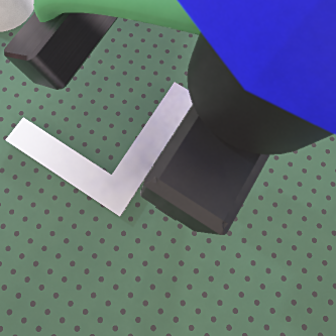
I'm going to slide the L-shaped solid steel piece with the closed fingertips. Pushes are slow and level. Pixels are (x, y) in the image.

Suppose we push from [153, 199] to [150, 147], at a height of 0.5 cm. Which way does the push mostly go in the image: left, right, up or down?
up

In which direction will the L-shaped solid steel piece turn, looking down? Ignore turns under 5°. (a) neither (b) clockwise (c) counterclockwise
c
